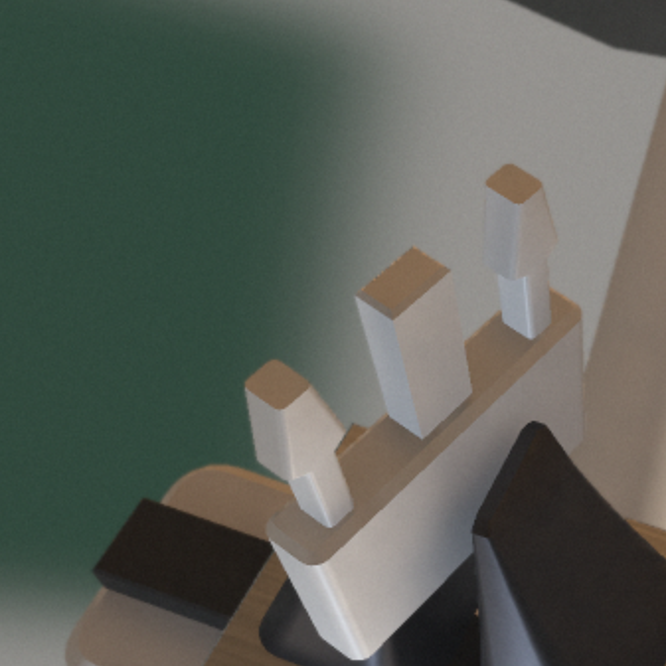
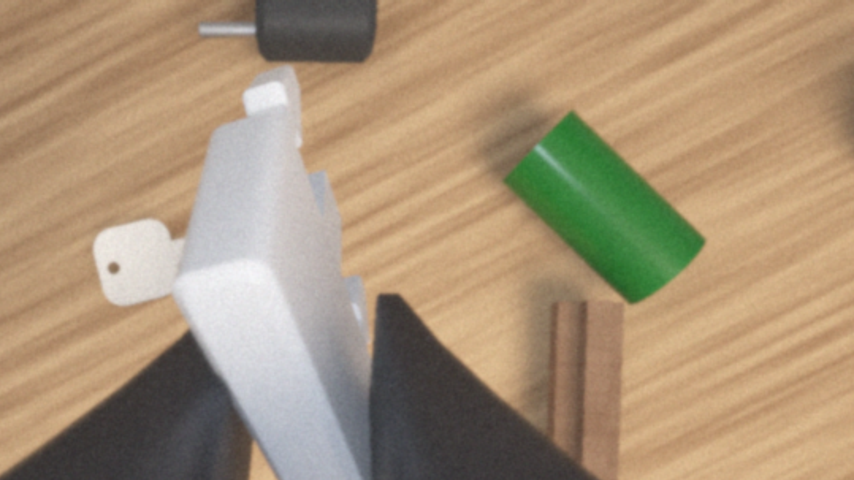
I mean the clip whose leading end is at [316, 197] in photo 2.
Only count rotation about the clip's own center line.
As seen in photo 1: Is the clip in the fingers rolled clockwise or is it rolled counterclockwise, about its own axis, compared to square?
Clockwise
